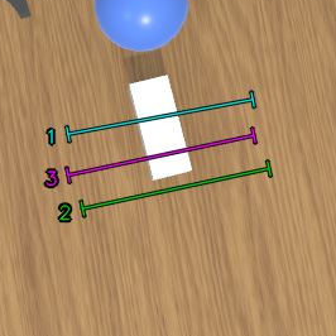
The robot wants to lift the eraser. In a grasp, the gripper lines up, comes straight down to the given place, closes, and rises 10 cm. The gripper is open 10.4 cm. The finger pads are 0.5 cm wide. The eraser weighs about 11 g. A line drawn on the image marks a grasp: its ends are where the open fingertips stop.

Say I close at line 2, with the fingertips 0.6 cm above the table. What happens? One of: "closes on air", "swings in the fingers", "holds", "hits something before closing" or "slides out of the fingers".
closes on air
